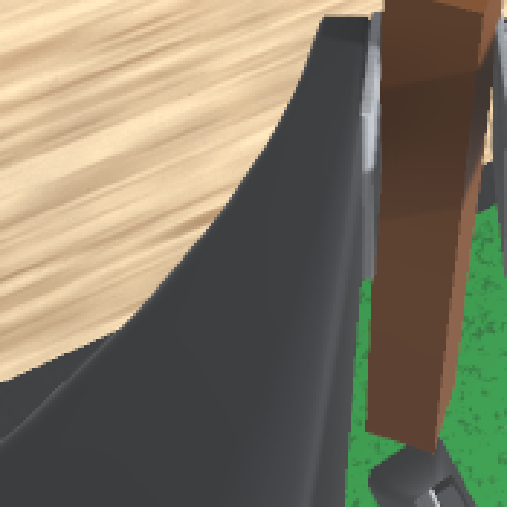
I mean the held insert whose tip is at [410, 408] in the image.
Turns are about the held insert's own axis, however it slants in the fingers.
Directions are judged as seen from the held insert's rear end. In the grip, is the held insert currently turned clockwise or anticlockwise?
clockwise
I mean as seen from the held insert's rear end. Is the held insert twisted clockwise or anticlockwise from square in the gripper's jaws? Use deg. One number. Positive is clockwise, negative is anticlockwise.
+17.7
